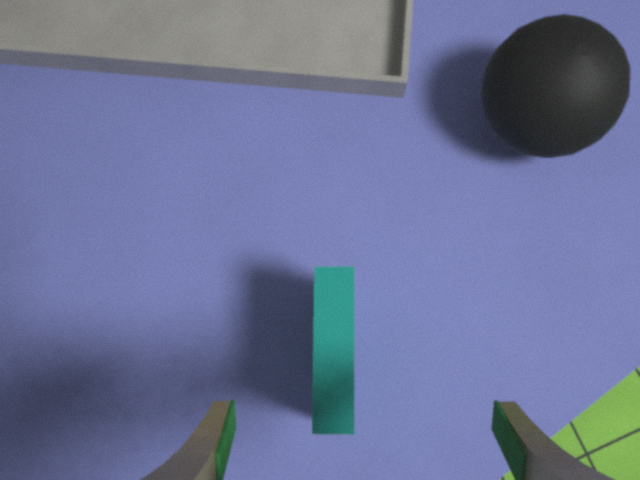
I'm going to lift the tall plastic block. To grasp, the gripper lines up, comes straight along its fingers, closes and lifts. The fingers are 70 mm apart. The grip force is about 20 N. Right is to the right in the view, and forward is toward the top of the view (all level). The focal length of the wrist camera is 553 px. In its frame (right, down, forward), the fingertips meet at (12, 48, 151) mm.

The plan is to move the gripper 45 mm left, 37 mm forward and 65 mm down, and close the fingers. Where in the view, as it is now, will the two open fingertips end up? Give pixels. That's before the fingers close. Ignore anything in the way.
(153, 306) and (326, 306)

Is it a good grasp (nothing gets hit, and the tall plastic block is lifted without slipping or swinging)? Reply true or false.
false

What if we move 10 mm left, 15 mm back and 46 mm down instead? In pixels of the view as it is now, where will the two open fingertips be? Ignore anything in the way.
(227, 451) and (428, 451)

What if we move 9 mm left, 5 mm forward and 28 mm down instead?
(222, 390) and (438, 390)
